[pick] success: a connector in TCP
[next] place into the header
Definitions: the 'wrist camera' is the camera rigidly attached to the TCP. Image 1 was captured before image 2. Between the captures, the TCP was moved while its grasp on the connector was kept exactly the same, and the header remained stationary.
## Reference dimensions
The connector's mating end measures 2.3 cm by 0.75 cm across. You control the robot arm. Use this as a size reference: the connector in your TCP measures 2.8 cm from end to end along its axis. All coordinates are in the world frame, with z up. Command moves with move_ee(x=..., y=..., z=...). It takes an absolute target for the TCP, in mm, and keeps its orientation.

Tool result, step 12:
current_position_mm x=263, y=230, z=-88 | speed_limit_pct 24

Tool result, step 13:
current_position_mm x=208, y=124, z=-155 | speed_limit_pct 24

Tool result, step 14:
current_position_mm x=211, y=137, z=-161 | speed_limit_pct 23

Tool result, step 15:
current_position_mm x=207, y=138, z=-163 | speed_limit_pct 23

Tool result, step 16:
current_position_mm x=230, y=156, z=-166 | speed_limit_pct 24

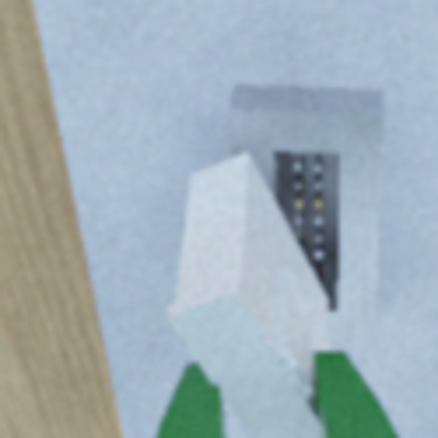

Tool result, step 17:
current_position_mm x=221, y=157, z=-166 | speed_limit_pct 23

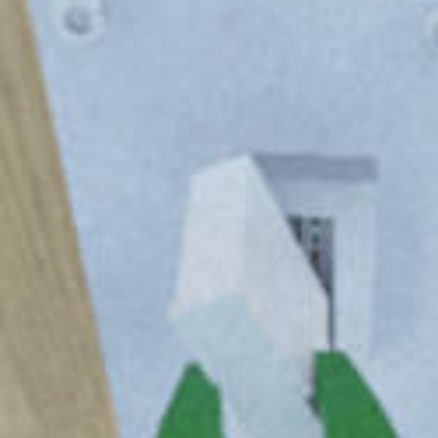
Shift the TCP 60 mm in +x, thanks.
move_ee(x=281, y=157, z=-166)
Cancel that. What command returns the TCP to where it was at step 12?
move_ee(x=263, y=230, z=-88)
